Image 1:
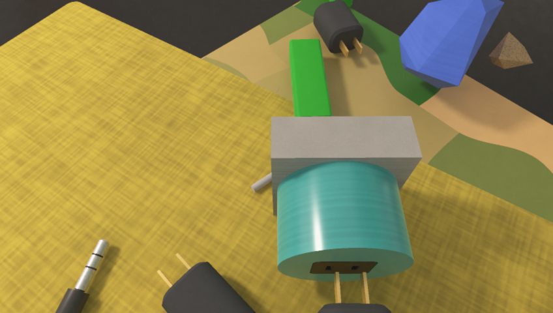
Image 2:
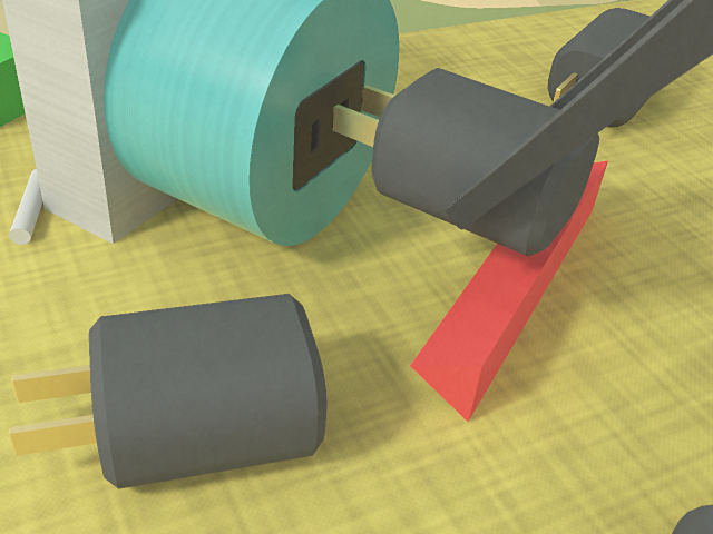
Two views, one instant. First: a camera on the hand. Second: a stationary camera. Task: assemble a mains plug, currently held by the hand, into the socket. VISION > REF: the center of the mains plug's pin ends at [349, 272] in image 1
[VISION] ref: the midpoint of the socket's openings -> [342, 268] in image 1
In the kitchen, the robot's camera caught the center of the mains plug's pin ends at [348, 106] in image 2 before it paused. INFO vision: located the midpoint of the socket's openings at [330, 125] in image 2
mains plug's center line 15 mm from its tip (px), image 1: [352, 307]
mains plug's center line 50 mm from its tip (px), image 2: [543, 181]
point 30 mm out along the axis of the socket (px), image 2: [440, 168]
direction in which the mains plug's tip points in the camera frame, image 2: [-0.84, -0.39, 0.38]
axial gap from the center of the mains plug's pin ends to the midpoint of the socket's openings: 3.5 mm
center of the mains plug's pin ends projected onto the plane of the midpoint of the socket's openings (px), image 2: [336, 102]
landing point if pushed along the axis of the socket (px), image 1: [348, 265]
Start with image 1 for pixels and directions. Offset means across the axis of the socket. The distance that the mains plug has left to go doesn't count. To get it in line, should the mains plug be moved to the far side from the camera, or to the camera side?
To the far side from the camera, 4.8 mm.
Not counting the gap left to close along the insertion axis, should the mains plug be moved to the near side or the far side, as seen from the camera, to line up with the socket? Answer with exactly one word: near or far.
far
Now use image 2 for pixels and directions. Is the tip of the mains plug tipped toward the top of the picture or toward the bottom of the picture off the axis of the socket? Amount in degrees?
up, 1 deg
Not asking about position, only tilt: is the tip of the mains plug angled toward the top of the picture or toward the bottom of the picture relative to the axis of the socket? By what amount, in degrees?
up, 1 deg
